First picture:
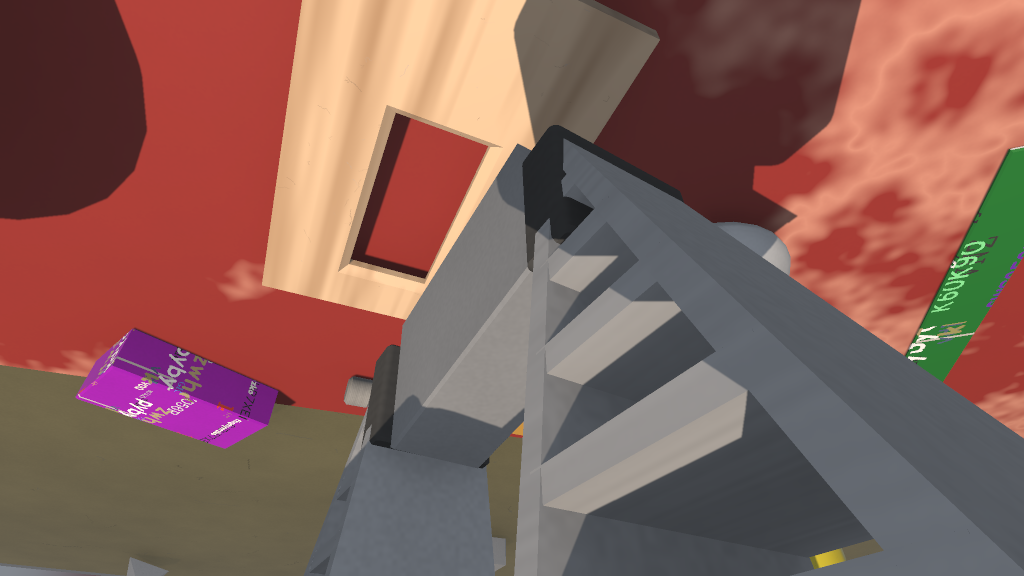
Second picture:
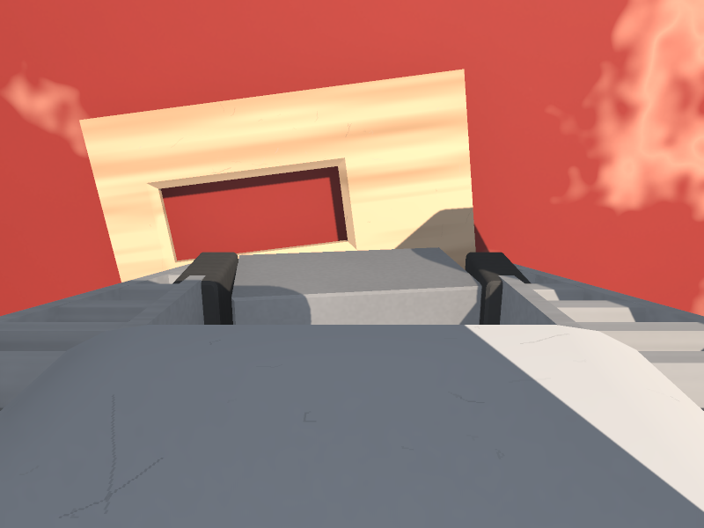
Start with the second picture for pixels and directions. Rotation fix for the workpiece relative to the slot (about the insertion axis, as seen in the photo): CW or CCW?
CCW

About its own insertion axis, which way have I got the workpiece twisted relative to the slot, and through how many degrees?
Clockwise, through 7 degrees.

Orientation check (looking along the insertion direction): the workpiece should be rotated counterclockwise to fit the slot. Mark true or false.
True

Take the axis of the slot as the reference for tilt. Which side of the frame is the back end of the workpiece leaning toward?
Right

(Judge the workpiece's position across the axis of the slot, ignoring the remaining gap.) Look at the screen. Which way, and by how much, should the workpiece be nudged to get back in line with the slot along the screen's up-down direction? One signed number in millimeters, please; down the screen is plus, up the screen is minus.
-8.0 mm

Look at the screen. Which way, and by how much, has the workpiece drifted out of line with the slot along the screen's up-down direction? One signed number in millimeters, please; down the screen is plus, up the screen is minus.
+8.0 mm

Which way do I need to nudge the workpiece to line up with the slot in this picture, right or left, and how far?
Left, 22.4 mm

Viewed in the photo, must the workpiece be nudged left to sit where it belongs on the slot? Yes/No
Yes

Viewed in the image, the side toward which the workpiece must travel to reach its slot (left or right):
Left
